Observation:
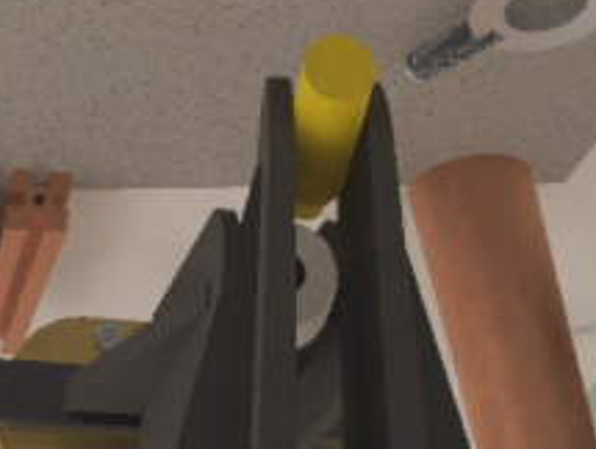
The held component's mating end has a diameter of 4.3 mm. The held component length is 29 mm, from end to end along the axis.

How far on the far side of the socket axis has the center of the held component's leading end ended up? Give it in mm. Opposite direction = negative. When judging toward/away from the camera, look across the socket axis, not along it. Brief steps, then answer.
Tip at [305, 201], socket at [287, 272]
Gap along the axis ≈ 15.8 mm
Pushed straight in, it lands at [292, 254]
Its miss has a component of 19.3 px to the far side
Scale that way ≈ 8.81 px/mm
Offset = 19.3 / 8.81 = 2.2 mm
Final answer: 2.2

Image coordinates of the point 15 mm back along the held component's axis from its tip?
[321, 139]

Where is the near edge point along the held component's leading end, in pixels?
[300, 220]

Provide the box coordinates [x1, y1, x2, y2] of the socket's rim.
[268, 252, 306, 293]

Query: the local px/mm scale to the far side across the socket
8.9

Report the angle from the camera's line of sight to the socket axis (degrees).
19
